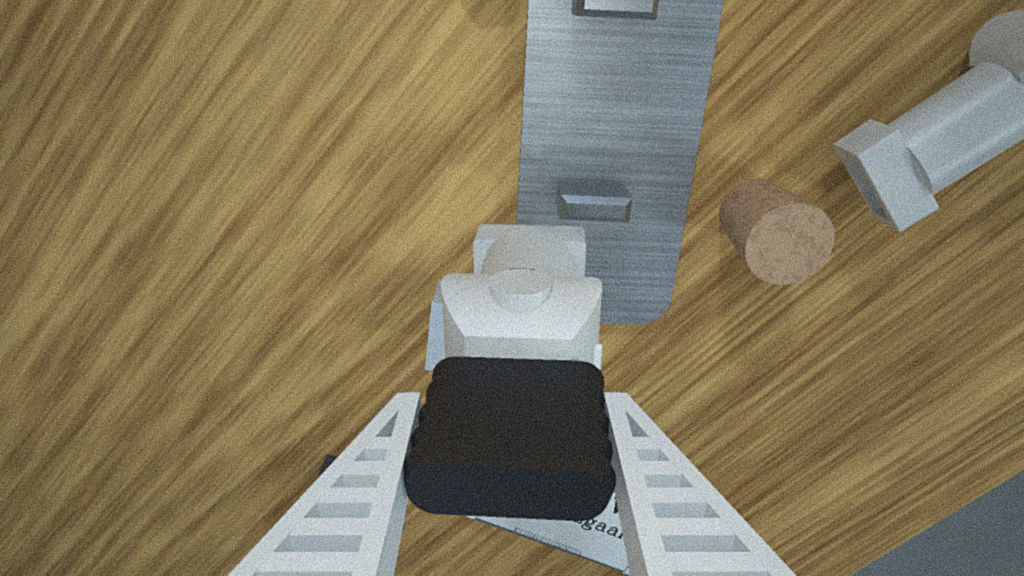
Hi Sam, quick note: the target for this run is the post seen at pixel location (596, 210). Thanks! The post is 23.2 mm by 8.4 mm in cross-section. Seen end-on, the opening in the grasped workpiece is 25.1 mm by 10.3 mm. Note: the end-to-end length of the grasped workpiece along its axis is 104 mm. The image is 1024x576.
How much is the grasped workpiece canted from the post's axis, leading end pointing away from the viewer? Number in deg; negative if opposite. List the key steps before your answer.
Leading end at [530, 251]
50 mm back along its center line: [522, 329]
If it were straight, that would be at [536, 331]
The difference has a component of 3.8 px toward the viewer
At about 3.64 px/mm, that's 3.8 / 3.64 = 1.0 mm
Its back end leans asin(1.0 / 50) = 1° that way, so its leading end points away from the viewer
Answer: 1

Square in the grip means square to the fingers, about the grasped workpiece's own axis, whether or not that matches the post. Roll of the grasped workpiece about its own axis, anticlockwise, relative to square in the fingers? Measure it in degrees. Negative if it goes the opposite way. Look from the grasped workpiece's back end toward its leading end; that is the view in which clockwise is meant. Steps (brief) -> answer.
Across its leading end, its midline runs from [479, 250] to [583, 253]
Square in the fingers, that would run from [479, 250] to [583, 253]
So it's rolled about 0°
Answer: 0

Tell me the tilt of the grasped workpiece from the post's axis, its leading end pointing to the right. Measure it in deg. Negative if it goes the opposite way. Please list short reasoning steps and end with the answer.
Leading end at [530, 251]
50 mm back along its center line: [522, 329]
If it were straight, that would be at [536, 331]
The difference has a component of 12.9 px to the left
At about 4.14 px/mm, that's 12.9 / 4.14 = 3.1 mm
Its back end leans asin(3.1 / 50) = 4° that way, so its leading end points to the right
Answer: 4

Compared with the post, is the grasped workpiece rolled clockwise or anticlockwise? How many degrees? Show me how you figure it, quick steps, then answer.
Across its leading end, its midline runs from [479, 250] to [583, 253]
Matched to the post, that would run from [479, 248] to [582, 255]
So it's rolled about 3° anticlockwise
Answer: 3° anticlockwise

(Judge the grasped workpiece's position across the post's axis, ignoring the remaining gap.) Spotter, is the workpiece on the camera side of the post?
No

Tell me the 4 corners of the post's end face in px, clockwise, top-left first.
[567, 202], [626, 205], [624, 218], [566, 216]

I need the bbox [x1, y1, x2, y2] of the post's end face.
[566, 202, 626, 218]

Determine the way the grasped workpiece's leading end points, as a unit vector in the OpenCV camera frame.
[0.07, -0.43, 0.90]

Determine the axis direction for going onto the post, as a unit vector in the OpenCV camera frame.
[0.00, -0.43, 0.90]

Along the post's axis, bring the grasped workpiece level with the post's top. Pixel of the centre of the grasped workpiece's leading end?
[529, 237]
